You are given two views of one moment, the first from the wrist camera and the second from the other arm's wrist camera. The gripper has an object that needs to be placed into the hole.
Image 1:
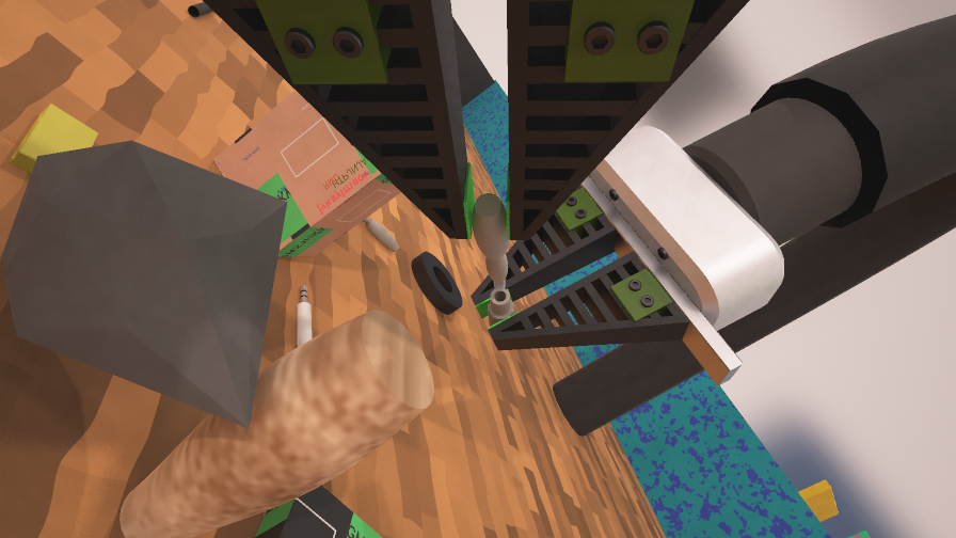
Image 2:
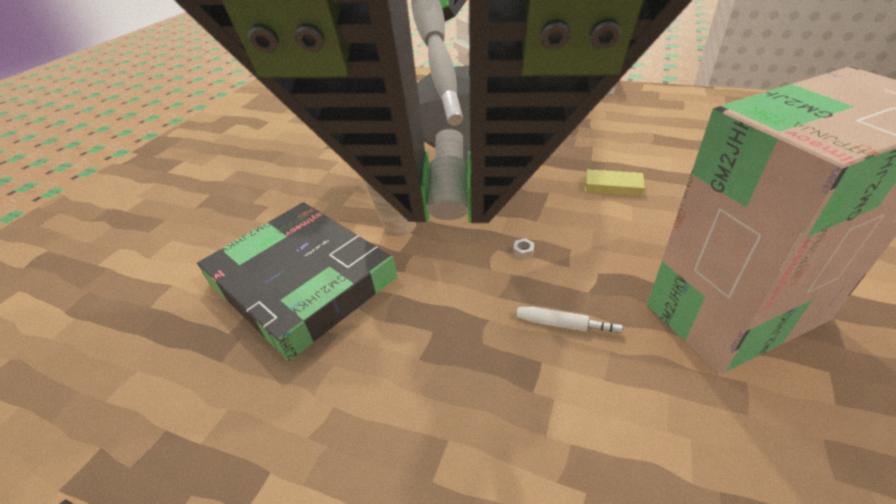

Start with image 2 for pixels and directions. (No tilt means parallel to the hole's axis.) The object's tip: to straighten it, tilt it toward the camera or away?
Away, by 8°.
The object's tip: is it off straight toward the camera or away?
Toward, by 8°.
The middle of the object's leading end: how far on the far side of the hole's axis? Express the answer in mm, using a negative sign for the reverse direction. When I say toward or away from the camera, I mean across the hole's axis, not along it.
-1
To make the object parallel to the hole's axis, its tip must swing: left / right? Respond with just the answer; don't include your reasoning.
Left
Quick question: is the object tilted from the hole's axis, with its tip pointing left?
No
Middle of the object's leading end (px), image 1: (500, 284)
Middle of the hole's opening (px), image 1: (500, 296)
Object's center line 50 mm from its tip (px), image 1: (492, 235)
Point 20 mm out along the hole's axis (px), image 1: (498, 269)
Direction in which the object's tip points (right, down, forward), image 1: [0.08, 0.32, 0.94]
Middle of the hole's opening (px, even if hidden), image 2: (449, 138)
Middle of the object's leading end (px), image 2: (455, 119)
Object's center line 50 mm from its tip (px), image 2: (429, 19)
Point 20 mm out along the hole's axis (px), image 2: (450, 84)
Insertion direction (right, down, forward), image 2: [-0.02, 0.92, -0.39]
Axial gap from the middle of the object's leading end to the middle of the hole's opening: 6 mm
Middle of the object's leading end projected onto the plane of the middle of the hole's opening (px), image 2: (455, 136)
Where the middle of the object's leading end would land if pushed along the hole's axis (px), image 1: (500, 292)
